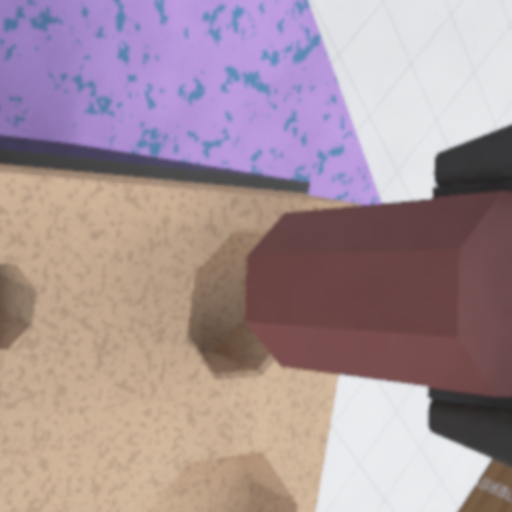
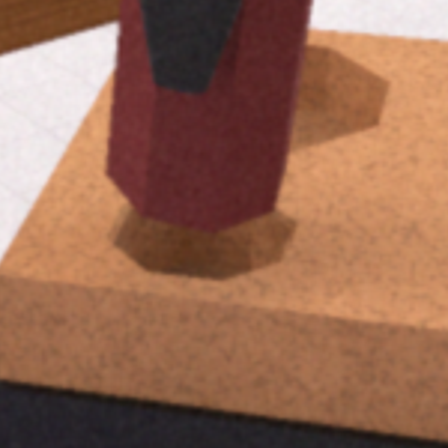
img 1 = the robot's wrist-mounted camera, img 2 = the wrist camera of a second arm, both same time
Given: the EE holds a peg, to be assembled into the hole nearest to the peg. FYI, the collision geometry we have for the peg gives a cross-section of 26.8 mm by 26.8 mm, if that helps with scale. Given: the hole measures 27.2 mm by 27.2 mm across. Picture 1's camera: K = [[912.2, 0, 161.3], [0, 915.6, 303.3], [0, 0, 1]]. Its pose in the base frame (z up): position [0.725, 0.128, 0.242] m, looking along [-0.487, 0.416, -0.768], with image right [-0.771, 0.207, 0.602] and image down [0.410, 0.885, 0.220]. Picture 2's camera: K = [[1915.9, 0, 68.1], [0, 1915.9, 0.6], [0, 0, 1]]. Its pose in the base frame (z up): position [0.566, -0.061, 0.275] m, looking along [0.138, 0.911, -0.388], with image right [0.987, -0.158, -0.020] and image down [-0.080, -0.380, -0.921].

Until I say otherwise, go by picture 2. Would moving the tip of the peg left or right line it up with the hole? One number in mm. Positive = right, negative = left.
1
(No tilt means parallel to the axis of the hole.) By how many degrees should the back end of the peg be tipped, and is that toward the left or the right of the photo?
5.2°, toward the left.
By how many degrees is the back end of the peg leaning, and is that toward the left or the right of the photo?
5.2°, toward the right.
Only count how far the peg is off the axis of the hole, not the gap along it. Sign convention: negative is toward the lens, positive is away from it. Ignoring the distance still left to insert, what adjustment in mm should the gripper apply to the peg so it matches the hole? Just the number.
6
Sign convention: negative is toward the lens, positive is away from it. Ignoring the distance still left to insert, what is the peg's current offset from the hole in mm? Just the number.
-6
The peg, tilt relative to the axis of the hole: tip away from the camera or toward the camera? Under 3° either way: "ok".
away
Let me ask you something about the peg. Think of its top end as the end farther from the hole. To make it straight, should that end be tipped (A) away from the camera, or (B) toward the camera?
A
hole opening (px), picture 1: [249, 304]
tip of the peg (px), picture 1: [307, 290]
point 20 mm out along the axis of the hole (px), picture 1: [327, 329]
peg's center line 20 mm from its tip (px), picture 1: [388, 292]
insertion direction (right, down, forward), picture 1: [-0.60, -0.22, 0.77]
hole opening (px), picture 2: [202, 230]
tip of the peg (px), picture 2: [196, 170]
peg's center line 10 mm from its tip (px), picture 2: [202, 121]
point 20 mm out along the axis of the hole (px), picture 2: [203, 120]
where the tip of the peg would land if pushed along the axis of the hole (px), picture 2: [196, 248]
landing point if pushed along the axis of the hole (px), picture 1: [253, 274]
